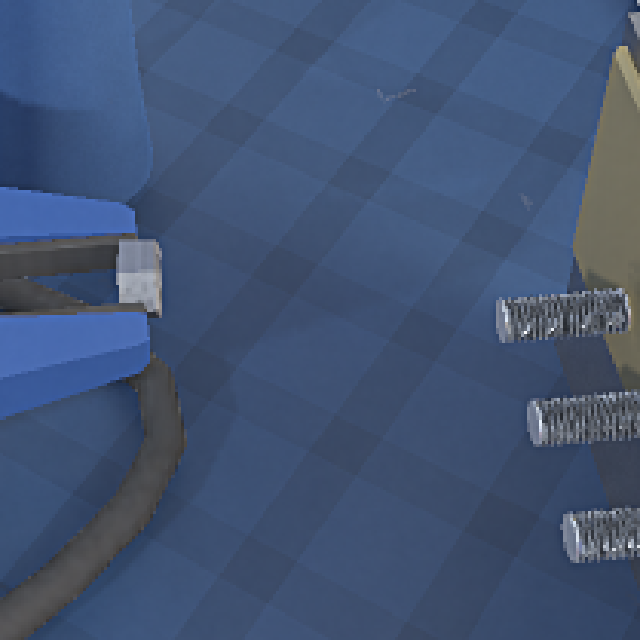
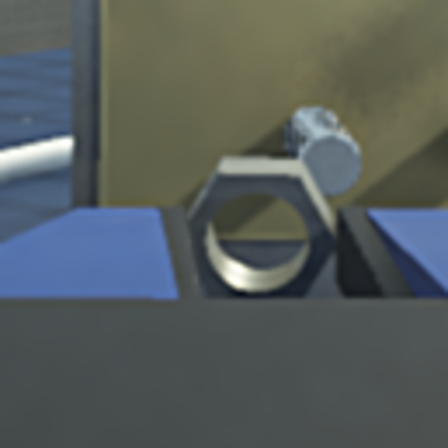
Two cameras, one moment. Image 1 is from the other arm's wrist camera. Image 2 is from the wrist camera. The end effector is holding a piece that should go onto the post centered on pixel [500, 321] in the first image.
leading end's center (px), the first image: (159, 279)
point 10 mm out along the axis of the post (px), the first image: (425, 327)
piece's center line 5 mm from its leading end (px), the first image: (122, 280)
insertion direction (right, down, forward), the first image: [1.00, -0.09, 0.03]
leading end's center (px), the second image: (260, 223)
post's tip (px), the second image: (329, 165)
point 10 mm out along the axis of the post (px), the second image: (341, 184)
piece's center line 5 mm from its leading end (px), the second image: (257, 241)
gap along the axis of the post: 44.1 mm
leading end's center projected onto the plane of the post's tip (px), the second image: (226, 128)
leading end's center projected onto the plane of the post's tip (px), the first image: (486, 250)
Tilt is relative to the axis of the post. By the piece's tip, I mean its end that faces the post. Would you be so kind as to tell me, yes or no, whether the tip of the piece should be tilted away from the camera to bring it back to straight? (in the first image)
Yes
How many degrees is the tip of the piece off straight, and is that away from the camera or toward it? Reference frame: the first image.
6°, toward the camera
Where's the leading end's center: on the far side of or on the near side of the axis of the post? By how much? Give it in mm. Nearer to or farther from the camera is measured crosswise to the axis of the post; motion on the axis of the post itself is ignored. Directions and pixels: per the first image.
far side, 3.5 mm
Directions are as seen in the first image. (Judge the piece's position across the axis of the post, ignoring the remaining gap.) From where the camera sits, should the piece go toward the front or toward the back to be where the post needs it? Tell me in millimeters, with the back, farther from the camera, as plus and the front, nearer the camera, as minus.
-3.5 mm
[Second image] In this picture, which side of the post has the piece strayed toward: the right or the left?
It has strayed toward the left.
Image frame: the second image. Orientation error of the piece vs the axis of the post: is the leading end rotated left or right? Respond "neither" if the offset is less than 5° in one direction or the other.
right
